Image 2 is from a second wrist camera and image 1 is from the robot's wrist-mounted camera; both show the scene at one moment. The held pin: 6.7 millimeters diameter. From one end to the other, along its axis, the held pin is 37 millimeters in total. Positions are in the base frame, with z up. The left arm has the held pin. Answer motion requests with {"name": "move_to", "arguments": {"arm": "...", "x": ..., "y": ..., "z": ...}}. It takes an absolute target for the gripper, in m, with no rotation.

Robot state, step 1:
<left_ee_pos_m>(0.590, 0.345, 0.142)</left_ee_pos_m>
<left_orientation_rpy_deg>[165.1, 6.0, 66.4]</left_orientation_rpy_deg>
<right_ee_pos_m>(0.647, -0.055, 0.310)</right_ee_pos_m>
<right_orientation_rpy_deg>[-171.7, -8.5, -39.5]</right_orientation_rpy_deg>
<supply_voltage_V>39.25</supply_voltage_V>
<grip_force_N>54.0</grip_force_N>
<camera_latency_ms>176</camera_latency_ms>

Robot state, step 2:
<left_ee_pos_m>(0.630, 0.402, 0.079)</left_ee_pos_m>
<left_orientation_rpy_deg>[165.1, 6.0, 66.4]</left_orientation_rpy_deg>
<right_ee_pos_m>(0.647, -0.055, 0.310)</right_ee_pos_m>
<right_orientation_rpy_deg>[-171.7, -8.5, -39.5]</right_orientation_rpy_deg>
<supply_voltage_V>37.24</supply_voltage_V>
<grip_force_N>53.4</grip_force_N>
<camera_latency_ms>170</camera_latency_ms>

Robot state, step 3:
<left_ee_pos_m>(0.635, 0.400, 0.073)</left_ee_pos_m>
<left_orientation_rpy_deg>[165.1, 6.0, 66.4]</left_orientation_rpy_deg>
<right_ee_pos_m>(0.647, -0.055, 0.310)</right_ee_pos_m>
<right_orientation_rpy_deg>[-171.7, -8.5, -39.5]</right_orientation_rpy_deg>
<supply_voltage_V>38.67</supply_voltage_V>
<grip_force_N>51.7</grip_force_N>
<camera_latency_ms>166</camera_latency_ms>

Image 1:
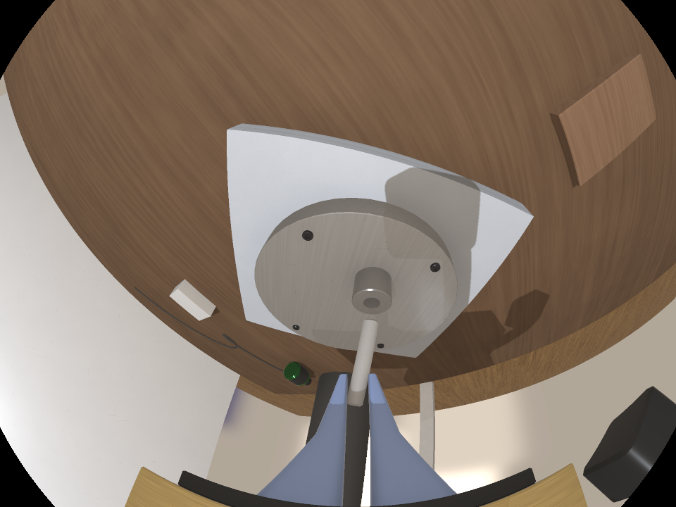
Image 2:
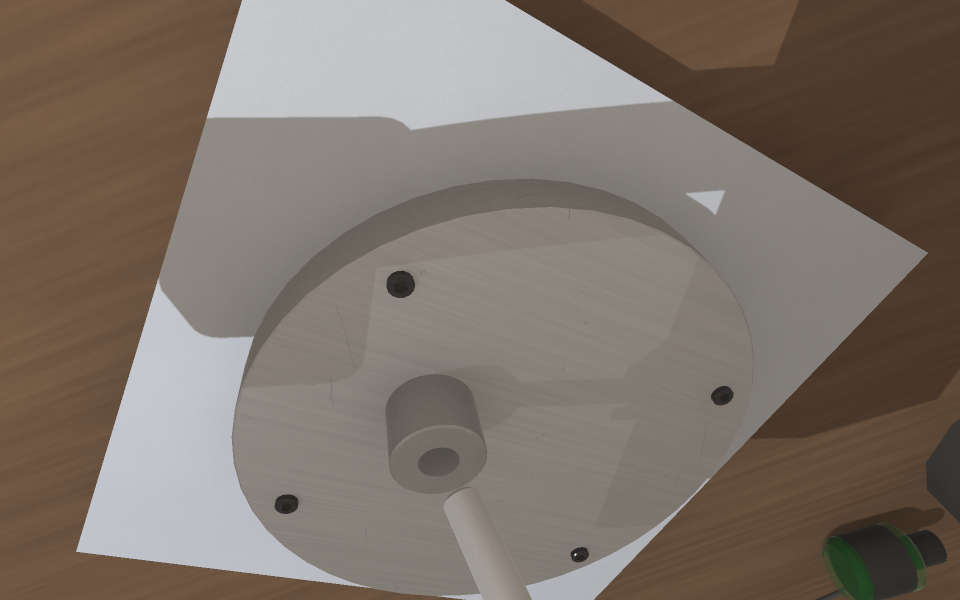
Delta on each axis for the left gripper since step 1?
(0.045, 0.055, -0.069)
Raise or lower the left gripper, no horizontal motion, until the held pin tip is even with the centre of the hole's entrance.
{"name": "move_to", "arguments": {"arm": "left", "x": 0.635, "y": 0.400, "z": 0.065}}
